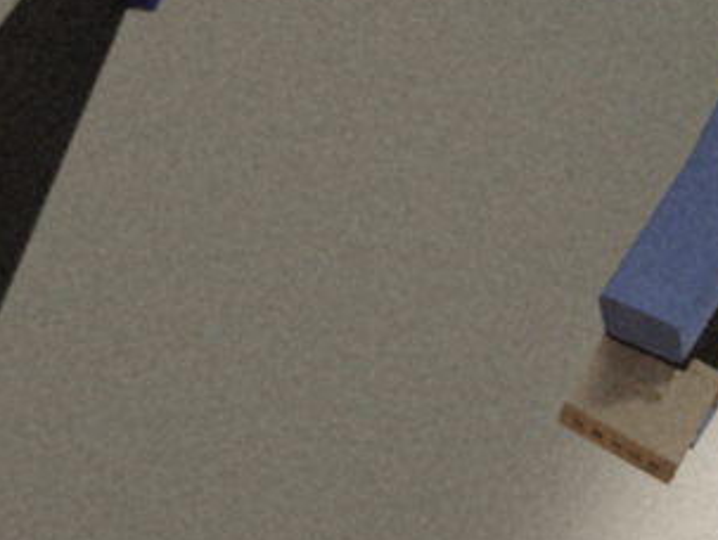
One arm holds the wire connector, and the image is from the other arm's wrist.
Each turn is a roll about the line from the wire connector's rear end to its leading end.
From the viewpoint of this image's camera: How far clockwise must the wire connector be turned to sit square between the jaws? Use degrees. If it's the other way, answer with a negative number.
-15
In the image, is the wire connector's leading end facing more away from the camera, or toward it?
Toward
